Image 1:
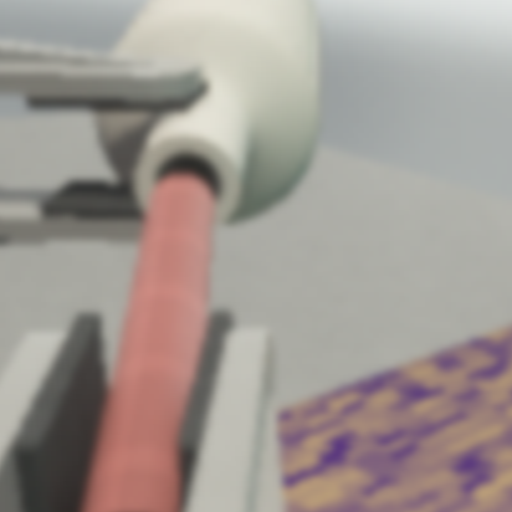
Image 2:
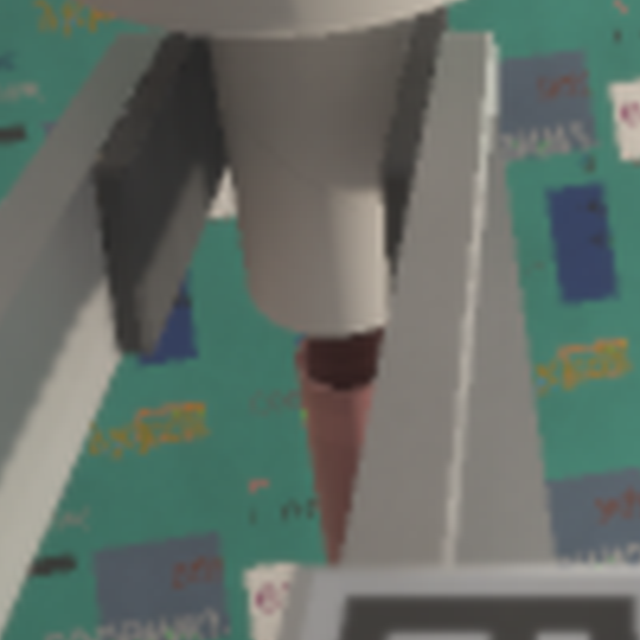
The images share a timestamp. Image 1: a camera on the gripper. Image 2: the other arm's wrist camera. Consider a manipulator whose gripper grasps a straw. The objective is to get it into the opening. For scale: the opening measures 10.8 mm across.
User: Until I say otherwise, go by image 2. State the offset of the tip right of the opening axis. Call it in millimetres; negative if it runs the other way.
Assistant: -0.1
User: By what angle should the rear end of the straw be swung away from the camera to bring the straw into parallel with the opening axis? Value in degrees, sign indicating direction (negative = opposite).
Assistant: -3
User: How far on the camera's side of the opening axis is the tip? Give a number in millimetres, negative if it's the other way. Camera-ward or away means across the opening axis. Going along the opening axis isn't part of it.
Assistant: -0.1
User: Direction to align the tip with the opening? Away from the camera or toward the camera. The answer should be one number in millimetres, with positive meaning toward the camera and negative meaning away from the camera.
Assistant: 0.1
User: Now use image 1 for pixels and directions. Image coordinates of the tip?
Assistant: [181, 207]
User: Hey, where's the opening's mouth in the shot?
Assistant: [187, 185]
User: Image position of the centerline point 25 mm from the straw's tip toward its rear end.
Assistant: [173, 268]
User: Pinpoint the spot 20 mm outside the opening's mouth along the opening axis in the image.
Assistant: [174, 228]
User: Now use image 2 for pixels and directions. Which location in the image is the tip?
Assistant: [348, 353]
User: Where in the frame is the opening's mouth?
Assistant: [340, 270]
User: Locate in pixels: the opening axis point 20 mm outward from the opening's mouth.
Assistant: [358, 428]
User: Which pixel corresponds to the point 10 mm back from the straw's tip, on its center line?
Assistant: [357, 424]
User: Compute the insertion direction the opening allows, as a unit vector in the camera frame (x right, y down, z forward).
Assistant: [0.00, -0.82, -0.57]
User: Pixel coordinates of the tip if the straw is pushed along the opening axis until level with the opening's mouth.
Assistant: [339, 269]
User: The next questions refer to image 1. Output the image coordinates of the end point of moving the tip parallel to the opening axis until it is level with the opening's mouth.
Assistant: [188, 186]
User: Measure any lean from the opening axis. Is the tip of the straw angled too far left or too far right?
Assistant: Too far left
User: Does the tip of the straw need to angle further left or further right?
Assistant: Further right
